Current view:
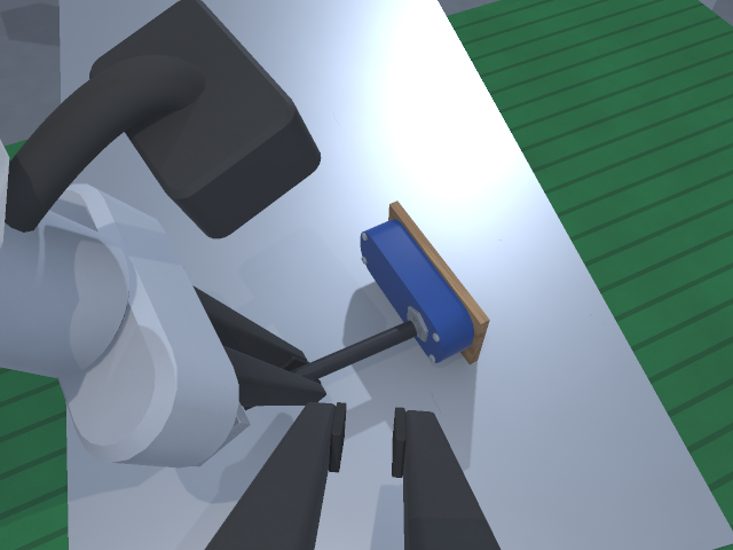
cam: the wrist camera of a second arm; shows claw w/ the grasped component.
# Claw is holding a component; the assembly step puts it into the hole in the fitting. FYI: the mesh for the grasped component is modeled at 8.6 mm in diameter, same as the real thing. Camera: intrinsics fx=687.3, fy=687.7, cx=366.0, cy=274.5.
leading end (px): (412, 328)
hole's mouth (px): (415, 324)
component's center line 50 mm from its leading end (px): (320, 368)
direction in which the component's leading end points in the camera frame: [0.89, -0.36, 0.27]
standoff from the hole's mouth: 1.6 mm
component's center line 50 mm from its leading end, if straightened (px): (322, 372)
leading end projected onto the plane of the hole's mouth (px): (415, 326)

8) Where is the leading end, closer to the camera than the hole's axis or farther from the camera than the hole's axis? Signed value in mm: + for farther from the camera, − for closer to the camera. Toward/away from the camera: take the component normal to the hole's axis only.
1.9

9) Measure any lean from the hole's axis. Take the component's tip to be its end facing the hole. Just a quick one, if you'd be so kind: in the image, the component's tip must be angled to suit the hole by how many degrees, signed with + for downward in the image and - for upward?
-3°

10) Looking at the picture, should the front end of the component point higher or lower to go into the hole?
higher
